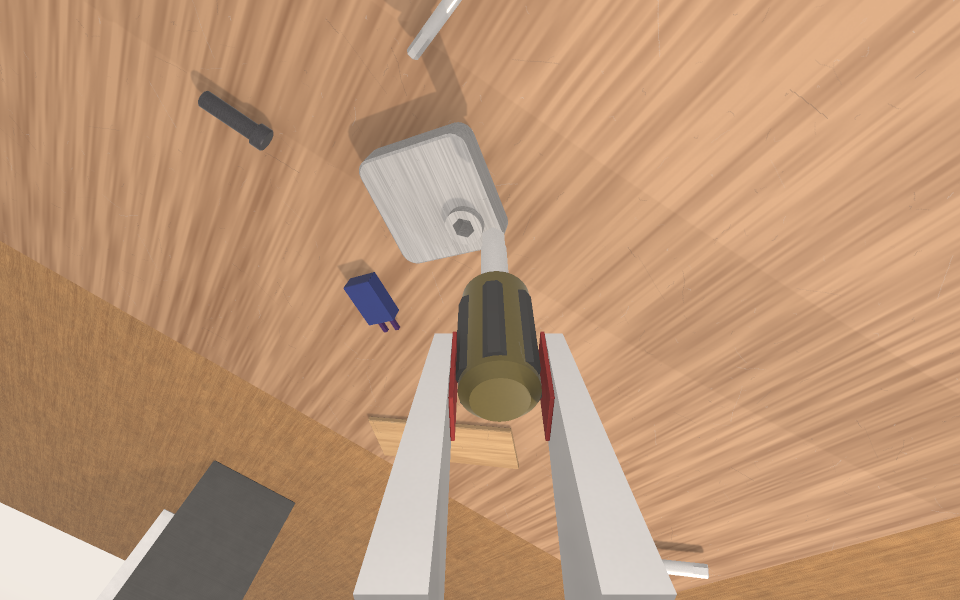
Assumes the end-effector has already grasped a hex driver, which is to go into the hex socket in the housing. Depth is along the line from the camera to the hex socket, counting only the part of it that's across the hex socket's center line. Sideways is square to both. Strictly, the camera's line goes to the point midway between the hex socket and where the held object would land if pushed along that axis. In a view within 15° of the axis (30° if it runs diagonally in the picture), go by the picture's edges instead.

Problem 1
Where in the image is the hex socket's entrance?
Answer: (463, 228)

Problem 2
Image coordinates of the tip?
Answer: (493, 237)

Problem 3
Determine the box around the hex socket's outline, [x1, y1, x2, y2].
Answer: [453, 218, 473, 237]

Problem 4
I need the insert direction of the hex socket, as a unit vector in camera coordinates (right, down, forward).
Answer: [0.23, -0.63, 0.74]

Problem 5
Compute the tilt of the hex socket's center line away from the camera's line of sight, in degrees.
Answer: 35 deg

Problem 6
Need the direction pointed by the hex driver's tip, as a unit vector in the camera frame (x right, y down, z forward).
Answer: [0.00, -0.59, 0.81]

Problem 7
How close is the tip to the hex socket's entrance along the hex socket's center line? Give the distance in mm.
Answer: 20.1 mm

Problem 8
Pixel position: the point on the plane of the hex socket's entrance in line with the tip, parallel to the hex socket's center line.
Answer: (503, 212)

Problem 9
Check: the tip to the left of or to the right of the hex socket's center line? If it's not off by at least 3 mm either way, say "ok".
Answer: right

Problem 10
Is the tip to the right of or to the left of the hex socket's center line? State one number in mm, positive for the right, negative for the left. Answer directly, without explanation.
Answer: +12.7

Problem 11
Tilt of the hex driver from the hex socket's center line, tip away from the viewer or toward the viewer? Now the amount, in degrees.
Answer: away, 9 deg

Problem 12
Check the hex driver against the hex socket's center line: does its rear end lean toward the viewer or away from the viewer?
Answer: toward

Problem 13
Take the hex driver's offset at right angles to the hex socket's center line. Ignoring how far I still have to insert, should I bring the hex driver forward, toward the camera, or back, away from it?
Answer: I should bring it back.

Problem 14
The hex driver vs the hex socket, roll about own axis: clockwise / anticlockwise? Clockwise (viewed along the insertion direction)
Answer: clockwise

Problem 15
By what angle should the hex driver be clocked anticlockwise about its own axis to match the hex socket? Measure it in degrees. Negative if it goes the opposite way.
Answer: +22

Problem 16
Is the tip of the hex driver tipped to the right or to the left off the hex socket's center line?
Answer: left

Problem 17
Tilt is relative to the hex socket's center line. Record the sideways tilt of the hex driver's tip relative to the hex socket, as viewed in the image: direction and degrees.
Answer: Left, 11°
